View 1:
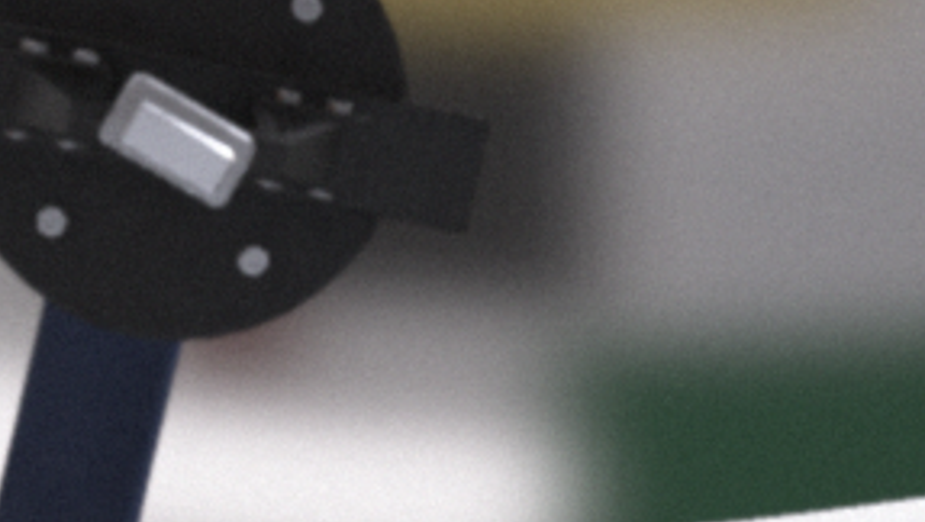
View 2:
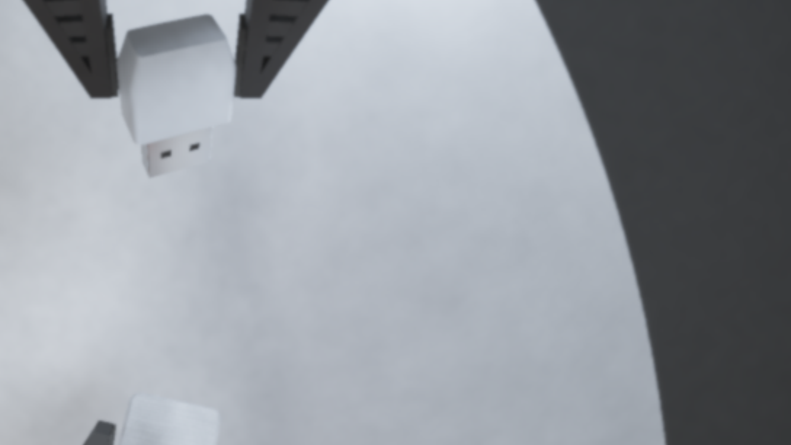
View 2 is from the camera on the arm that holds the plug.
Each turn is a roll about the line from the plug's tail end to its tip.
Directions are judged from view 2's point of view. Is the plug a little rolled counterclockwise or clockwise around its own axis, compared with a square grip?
Counterclockwise

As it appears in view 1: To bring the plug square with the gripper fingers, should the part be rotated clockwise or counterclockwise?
Counterclockwise

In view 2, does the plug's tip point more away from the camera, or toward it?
Away
